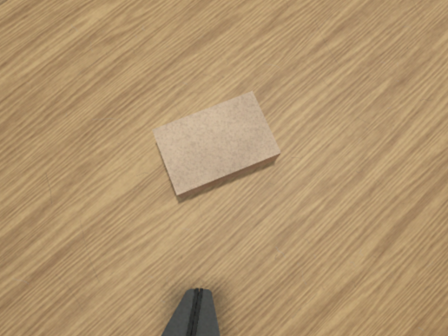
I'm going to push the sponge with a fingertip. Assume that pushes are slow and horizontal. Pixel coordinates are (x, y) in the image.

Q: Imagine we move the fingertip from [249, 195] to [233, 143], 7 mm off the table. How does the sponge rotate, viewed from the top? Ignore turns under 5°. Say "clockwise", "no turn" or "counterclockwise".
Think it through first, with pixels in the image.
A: In the image, it goes mostly up.
The center of mass is at [216, 145].
The push's line passes right of the center of mass.
Pushing up, right of the center of mass, turns it counterclockwise.
Answer: counterclockwise
